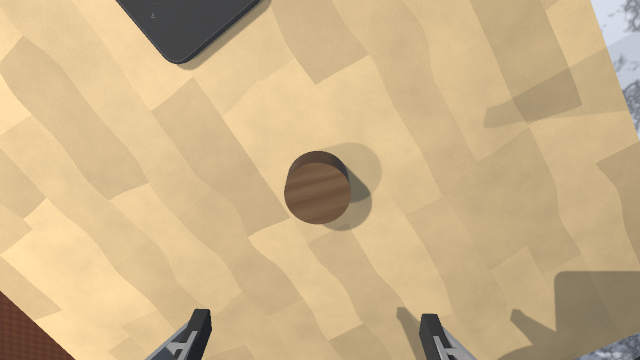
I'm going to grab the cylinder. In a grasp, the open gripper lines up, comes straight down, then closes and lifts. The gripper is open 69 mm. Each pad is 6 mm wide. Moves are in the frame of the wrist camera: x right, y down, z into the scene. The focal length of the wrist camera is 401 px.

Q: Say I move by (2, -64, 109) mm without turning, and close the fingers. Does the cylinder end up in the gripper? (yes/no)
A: no
